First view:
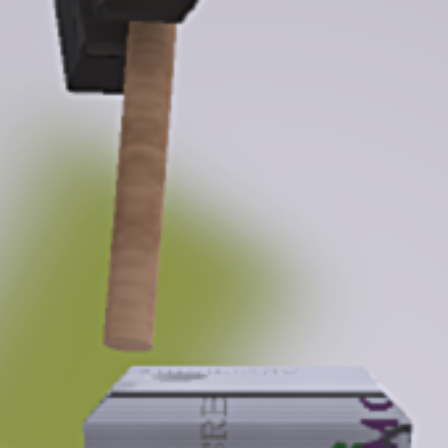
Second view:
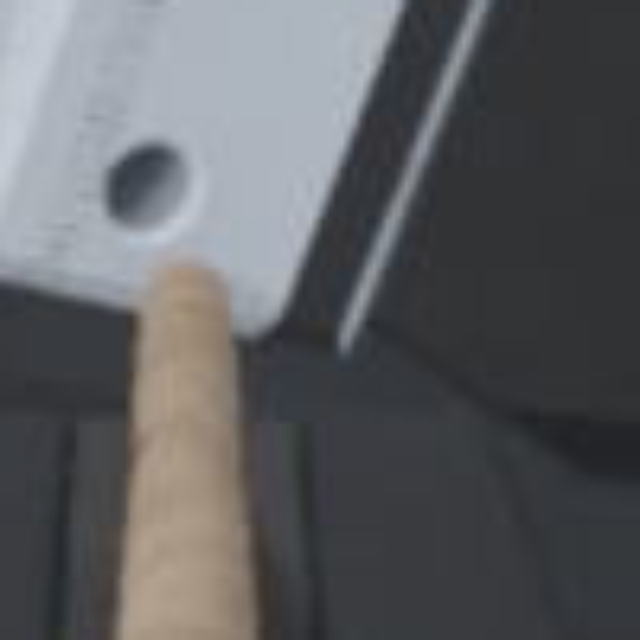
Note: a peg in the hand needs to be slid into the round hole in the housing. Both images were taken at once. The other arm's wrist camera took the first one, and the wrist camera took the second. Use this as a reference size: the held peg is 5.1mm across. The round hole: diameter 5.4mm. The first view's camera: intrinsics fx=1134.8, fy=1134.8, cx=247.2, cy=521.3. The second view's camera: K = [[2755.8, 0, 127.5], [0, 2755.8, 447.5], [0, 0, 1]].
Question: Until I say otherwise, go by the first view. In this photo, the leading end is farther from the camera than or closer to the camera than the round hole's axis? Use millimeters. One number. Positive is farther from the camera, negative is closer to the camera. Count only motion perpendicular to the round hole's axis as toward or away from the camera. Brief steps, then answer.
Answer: The first view: leading end at (128, 345), round hole at (177, 376)
The second view: leading end at (186, 303), round hole at (151, 192)
Let g be the gap along the axis, d the offset away from the first view's camera, and s the offset to the right in the first view
s ≈ -5.1 mm
In the first view it looks 3.3 mm out along the axis: 0.99 g + 0.13 d = 3.3
In the second view it looks 5.9 mm out along the axis: 0.48 g - 0.73 d - 0.49 s = 5.9
Solving: g = 3.6 mm, d = -2.3 mm
Answer: -2.3
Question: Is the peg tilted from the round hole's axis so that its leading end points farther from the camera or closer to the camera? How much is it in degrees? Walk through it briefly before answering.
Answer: If it were straight, the peg would be seen about 84° from end-on
It's seen about 106° from end-on
Its back end leans 106 - 84 = 22° farther from the camera, so its leading end points closer to the camera
Answer: Closer, 22°
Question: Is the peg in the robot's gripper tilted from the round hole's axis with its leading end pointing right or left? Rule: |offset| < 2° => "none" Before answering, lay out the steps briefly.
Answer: Leading end at (128, 345)
30 mm back along its center line: (149, 74)
If it were straight, that would be at (119, 33)
The difference has a component of 27.8 px right
At about 9.84 px/mm, that's 27.8 / 9.84 = 2.8 mm
Its back end leans asin(2.8 / 30) = 5° that way, so its leading end points left
Answer: Left
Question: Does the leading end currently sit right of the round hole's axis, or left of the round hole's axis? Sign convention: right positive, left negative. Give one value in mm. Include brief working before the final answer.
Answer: Leading end at (128, 345), round hole at (177, 376)
Gap along the axis ≈ 3.6 mm
Pushed straight in, it lands at (129, 380)
Its miss has a component of 48.3 px left
Scale that way ≈ 9.49 px/mm
Offset = 48.3 / 9.49 = 5.1 mm
Answer: -5.1
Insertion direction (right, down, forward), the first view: [0.00, 0.97, 0.26]
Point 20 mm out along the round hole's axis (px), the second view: (281, 329)
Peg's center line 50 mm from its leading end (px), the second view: (187, 579)
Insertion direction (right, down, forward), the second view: [-0.32, -0.43, 0.84]
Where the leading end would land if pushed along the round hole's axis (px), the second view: (165, 279)
